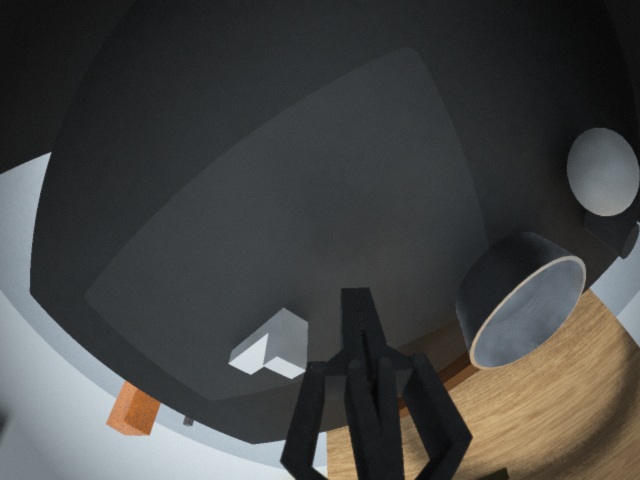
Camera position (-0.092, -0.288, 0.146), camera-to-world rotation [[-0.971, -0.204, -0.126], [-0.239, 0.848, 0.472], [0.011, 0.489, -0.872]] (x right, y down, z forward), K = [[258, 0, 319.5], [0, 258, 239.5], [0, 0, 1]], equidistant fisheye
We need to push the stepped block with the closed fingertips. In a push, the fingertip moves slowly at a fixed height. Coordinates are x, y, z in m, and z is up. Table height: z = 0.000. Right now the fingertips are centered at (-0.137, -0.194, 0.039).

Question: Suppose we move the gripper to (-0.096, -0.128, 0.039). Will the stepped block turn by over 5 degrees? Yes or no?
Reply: Yes

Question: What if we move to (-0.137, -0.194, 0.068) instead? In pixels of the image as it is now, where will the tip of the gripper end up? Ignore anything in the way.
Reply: (360, 343)

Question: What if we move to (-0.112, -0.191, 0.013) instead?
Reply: (312, 273)

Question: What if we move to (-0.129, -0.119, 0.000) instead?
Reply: (312, 332)

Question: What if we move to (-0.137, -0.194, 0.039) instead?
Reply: (353, 302)

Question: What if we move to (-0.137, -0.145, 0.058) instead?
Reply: (332, 374)

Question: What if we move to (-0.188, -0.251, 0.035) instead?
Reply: (469, 233)
